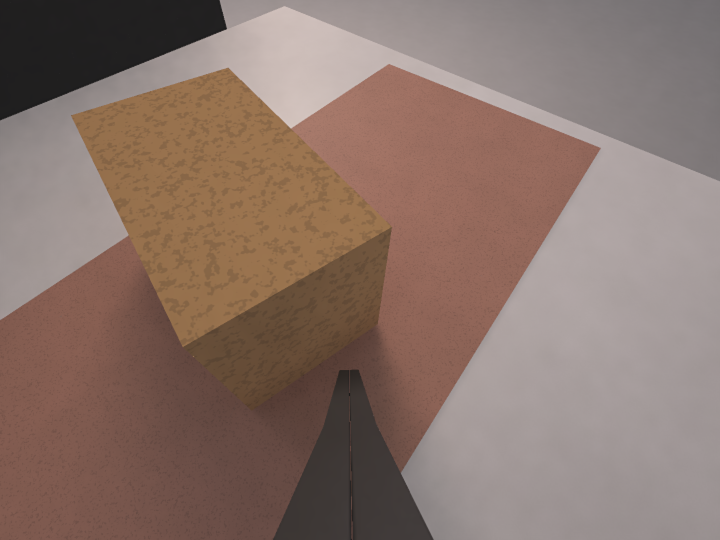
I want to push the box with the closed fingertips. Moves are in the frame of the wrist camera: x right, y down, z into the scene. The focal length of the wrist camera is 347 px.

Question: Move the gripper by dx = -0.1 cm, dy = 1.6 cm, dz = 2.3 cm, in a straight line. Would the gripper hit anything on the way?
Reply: No

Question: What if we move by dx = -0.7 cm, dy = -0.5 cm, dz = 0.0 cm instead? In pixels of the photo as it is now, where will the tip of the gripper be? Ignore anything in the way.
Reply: [332, 371]

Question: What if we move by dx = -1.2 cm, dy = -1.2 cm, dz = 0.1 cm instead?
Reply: [323, 354]

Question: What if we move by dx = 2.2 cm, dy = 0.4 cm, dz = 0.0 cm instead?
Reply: [398, 391]

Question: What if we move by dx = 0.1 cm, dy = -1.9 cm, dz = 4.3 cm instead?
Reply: [353, 325]

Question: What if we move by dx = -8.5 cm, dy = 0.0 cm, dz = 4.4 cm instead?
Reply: [202, 357]

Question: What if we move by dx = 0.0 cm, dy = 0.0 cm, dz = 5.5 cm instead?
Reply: [352, 353]

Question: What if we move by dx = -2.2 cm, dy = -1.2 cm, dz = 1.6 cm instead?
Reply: [305, 348]
